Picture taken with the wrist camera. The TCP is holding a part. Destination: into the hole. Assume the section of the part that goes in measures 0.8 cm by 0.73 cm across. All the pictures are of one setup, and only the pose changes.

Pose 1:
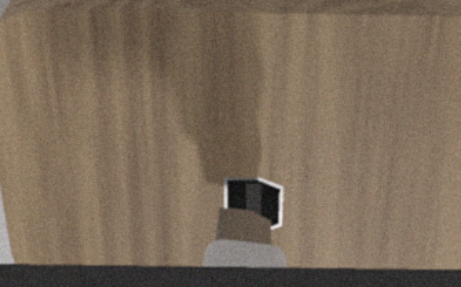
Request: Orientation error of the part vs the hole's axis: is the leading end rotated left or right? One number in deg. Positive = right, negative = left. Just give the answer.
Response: 0
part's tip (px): [242, 234]

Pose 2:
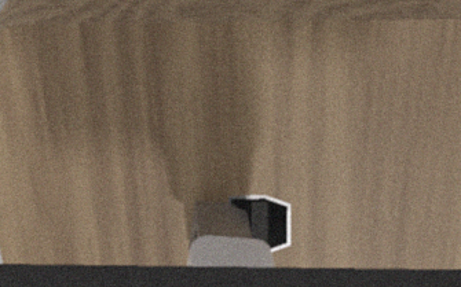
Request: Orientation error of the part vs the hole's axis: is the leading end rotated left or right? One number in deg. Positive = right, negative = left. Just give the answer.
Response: -6
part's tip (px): [217, 226]

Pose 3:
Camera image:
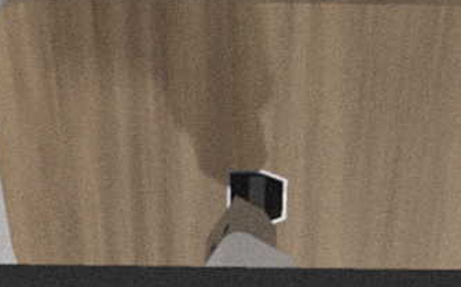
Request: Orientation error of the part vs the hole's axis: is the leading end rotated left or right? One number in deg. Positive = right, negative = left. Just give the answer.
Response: 0
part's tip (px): [243, 228]

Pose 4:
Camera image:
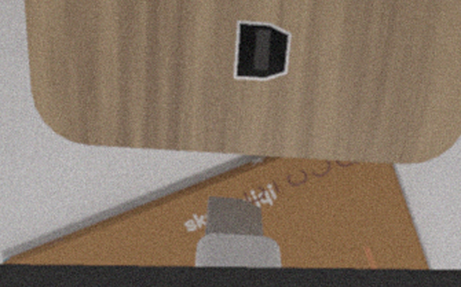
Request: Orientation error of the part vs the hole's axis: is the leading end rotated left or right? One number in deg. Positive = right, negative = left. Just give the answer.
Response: -1
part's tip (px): [232, 222]

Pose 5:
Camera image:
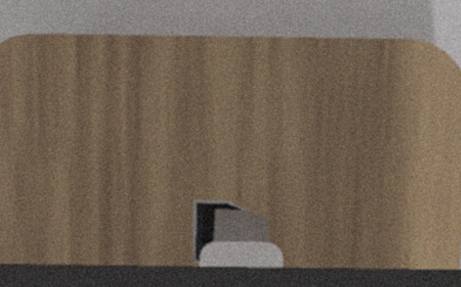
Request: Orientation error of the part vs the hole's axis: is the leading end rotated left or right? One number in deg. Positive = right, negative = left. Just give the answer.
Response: -2
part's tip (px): [242, 234]

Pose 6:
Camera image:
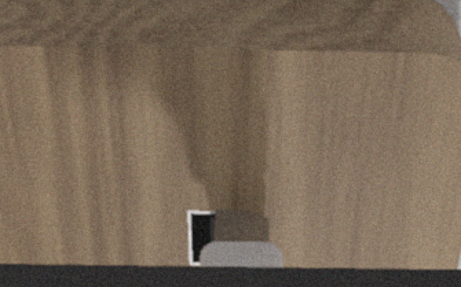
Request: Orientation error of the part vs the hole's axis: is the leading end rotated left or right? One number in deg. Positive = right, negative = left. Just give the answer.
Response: 0
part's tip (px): [242, 234]

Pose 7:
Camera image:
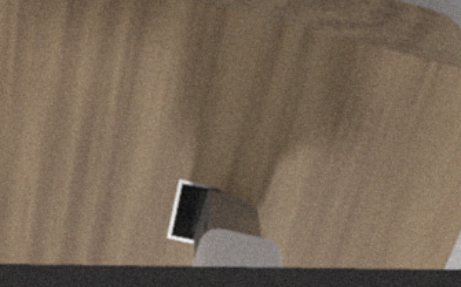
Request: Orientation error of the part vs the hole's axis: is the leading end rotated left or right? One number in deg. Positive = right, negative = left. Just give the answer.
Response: -4
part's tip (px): [226, 219]

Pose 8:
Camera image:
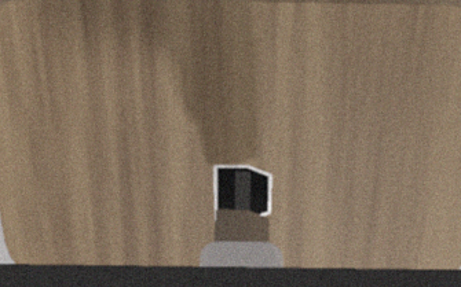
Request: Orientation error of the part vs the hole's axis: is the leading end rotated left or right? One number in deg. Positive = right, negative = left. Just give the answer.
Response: 0
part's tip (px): [242, 234]
